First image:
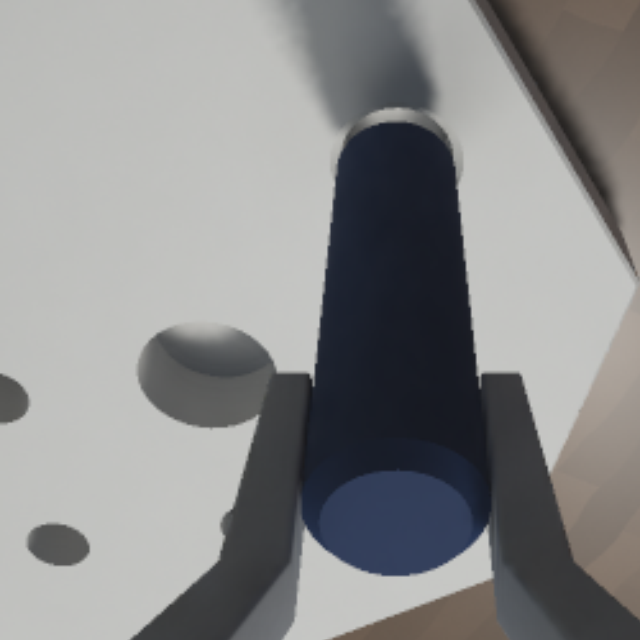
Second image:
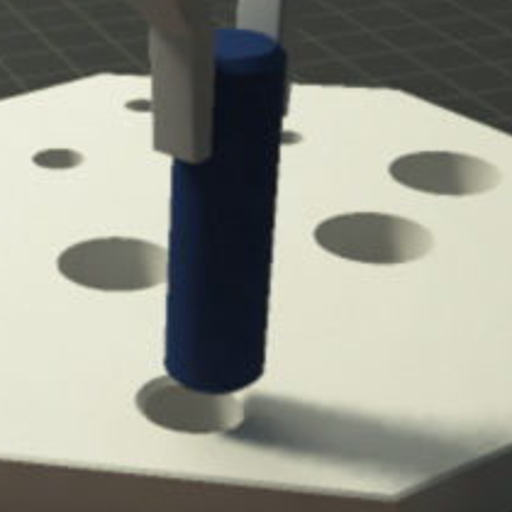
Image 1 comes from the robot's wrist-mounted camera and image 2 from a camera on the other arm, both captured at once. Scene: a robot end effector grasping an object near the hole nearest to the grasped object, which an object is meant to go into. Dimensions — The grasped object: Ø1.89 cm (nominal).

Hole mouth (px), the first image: [396, 163]
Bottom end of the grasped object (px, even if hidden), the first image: [395, 166]
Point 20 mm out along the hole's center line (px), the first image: [396, 232]
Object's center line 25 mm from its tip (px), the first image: [395, 262]
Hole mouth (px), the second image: [194, 401]
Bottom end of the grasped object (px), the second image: [213, 374]
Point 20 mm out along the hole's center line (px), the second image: [198, 311]
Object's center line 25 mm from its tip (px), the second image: [220, 257]
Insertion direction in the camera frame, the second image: [0.04, 0.87, 0.49]
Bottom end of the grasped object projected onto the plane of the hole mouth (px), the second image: [211, 408]
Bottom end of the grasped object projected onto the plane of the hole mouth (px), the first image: [396, 142]
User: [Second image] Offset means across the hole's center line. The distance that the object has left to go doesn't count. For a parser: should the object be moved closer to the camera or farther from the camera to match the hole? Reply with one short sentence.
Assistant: It should be moved farther from the camera.
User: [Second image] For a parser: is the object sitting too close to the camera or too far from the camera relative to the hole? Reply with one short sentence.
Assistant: It is too close to the camera.
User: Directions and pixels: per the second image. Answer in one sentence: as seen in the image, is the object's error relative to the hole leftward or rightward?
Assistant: Its error is rightward.
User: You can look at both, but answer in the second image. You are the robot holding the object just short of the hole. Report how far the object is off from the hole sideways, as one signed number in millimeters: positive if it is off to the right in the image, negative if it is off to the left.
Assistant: +3.4 mm
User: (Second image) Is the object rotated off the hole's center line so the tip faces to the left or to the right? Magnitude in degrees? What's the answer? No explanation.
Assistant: 0 degrees
